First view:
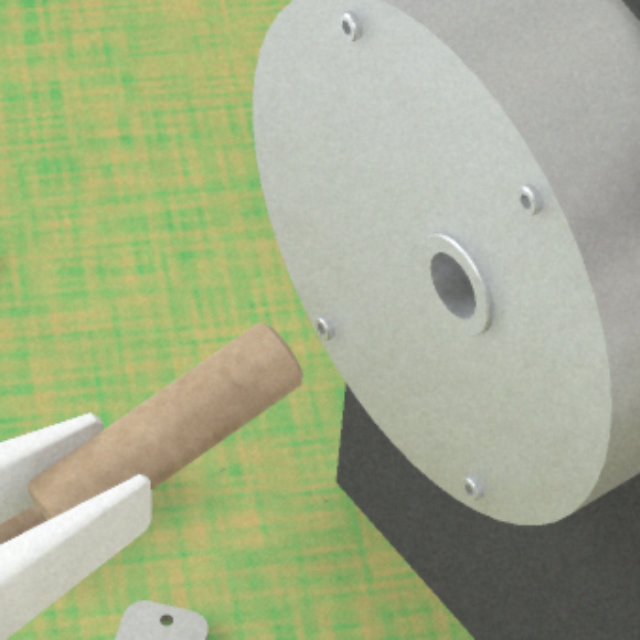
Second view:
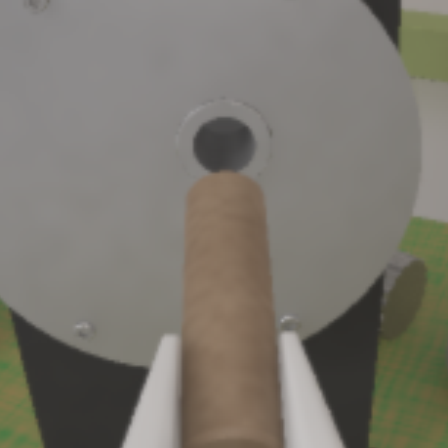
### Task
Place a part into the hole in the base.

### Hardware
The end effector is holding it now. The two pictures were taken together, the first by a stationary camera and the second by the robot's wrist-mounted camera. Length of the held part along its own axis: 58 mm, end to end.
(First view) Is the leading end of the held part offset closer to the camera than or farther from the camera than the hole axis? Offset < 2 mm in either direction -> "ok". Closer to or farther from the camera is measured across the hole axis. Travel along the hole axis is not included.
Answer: closer
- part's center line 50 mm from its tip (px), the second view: (231, 417)
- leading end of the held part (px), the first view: (283, 351)
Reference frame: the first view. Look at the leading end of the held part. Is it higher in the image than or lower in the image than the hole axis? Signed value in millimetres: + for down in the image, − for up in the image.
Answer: -4.3
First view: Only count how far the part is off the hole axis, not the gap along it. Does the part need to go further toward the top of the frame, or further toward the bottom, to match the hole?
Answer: Further toward the bottom
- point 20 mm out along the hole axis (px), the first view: (378, 325)
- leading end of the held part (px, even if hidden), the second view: (225, 199)
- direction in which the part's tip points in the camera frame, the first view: [0.80, -0.58, 0.18]
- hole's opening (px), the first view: (452, 286)
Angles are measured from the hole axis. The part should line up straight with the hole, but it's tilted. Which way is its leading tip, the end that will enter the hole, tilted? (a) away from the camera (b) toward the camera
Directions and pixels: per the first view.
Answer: b
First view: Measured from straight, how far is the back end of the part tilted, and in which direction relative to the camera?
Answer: 10°, away from the camera
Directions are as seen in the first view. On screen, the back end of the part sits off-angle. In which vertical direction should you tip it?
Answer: Up
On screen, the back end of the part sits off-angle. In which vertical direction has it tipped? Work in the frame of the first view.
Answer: Down
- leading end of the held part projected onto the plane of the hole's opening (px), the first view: (457, 260)
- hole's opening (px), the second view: (224, 146)
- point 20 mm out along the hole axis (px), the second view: (224, 181)
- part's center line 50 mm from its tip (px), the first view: (80, 492)
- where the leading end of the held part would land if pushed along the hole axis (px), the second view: (224, 114)
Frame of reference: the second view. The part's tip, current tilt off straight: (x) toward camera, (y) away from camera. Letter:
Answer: x
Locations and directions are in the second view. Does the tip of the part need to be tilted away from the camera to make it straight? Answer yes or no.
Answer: yes
